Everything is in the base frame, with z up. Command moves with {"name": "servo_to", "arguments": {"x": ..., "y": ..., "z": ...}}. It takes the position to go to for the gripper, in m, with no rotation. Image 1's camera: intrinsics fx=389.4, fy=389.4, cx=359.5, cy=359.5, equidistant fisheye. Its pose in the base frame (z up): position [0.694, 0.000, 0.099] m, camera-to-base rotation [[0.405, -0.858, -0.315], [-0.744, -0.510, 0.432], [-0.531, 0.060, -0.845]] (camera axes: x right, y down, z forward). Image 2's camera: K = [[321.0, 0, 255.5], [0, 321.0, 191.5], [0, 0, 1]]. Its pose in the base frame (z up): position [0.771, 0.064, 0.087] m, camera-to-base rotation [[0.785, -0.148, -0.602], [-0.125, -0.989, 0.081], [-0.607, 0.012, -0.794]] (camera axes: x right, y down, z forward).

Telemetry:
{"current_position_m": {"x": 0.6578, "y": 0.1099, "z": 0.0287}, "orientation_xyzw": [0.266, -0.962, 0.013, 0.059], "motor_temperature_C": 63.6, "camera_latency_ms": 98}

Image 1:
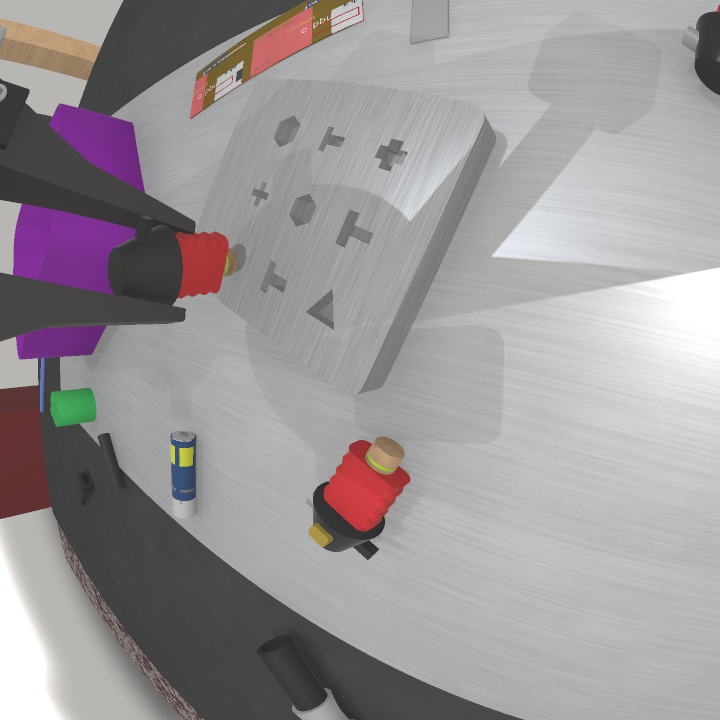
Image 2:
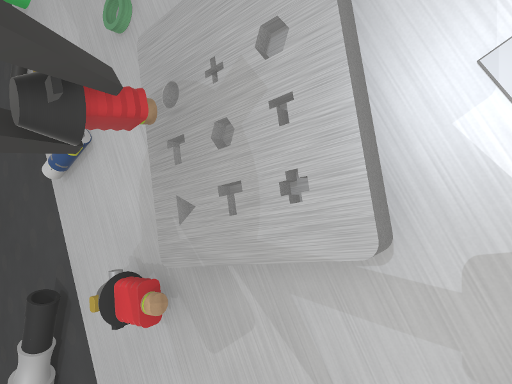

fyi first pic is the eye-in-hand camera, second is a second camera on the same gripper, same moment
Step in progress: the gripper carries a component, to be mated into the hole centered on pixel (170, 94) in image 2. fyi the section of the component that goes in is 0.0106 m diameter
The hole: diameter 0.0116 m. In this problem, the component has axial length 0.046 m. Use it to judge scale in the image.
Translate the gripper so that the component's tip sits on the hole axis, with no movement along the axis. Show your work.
Now at {"x": 0.6578, "y": 0.1099, "z": 0.0287}
Move by {"x": -0.0006, "y": 0.0100, "z": 0.0000}
x: 0.6578 - 0.0006 = 0.6572
y: 0.1099 + 0.0100 = 0.1199
z: 0.0287 + 0.0000 = 0.0287
=> {"name": "servo_to", "arguments": {"x": 0.6572, "y": 0.1199, "z": 0.0287}}
